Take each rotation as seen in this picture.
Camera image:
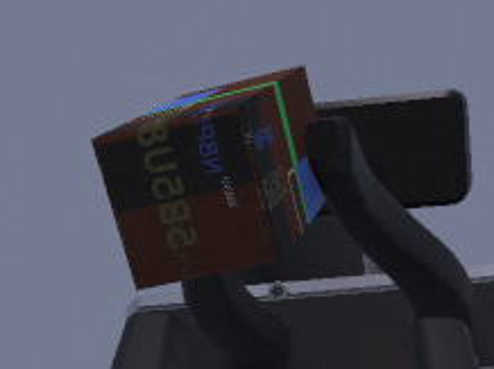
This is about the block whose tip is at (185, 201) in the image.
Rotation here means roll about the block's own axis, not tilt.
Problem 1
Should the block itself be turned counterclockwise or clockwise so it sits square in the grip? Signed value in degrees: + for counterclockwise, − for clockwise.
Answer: -6
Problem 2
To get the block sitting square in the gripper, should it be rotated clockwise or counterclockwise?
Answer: Clockwise
